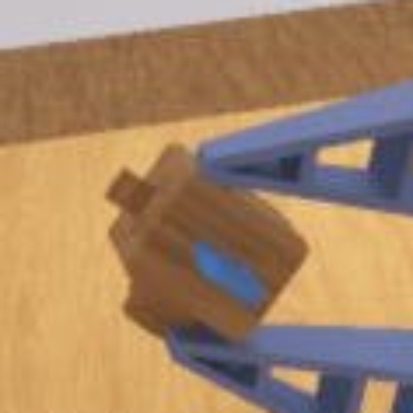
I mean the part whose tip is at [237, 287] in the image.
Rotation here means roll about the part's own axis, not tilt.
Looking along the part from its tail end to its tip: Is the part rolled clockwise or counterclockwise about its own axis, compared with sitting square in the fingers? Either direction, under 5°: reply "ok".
counterclockwise
